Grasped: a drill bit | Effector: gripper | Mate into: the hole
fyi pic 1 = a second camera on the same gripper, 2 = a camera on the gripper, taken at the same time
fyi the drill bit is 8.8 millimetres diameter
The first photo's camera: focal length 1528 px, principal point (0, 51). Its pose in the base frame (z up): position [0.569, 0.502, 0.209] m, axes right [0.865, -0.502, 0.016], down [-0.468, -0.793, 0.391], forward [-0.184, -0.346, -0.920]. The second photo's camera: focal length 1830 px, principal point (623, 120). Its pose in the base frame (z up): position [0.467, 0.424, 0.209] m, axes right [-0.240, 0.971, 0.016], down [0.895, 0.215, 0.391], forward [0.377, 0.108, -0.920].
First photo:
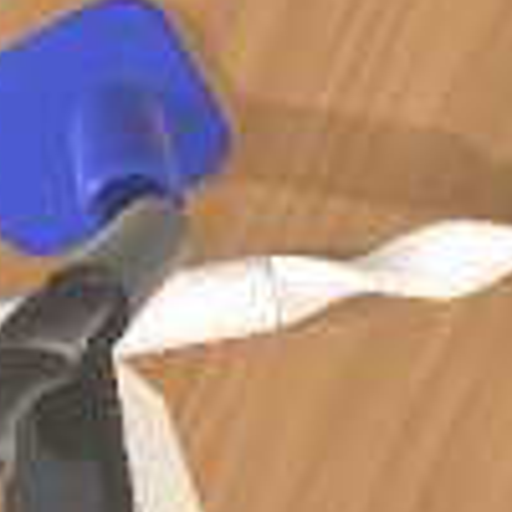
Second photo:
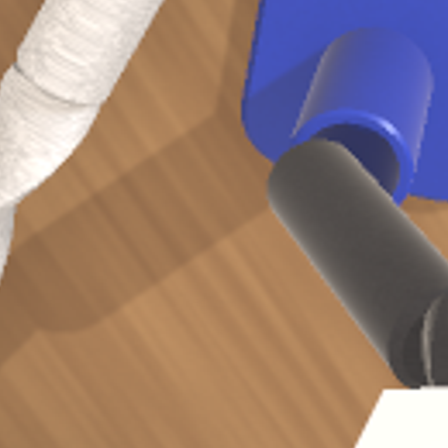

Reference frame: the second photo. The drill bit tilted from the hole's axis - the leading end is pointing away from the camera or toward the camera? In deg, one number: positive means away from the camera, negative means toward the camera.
10

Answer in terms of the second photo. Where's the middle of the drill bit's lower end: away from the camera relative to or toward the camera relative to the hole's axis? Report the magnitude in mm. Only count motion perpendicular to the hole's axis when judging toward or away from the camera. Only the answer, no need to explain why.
Away, 1 mm

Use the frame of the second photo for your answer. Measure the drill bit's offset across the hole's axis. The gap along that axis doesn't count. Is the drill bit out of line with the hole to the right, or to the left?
left

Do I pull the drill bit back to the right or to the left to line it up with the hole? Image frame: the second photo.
right

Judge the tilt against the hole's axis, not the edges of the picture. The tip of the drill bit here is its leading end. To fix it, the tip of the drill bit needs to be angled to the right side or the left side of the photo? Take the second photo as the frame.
It needs to be angled to the right side.

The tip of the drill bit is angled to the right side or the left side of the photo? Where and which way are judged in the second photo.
It is angled to the left side.

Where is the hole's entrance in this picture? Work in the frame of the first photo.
(133, 210)

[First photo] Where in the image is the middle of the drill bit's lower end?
(156, 233)

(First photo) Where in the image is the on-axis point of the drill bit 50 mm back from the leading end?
(38, 357)

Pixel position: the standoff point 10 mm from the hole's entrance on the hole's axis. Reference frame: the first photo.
(142, 255)

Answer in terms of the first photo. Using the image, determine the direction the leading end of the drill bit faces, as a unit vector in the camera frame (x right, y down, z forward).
[0.30, -0.09, 0.95]

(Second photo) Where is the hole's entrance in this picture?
(348, 169)

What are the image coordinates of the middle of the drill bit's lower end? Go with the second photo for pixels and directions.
(311, 181)

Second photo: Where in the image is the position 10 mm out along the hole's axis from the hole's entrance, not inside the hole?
(335, 217)

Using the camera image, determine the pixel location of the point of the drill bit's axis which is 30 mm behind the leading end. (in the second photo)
(423, 317)

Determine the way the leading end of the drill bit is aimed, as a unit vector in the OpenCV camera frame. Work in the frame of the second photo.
[-0.44, -0.33, 0.84]

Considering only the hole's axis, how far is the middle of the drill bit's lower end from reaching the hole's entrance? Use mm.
2 mm

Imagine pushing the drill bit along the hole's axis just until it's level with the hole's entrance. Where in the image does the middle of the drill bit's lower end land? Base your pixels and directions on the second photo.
(313, 173)

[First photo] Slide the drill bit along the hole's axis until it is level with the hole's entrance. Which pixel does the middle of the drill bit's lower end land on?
(155, 226)

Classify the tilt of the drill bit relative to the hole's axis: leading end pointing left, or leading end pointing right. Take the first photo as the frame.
Right

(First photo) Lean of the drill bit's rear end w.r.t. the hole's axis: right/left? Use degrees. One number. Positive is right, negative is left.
-14
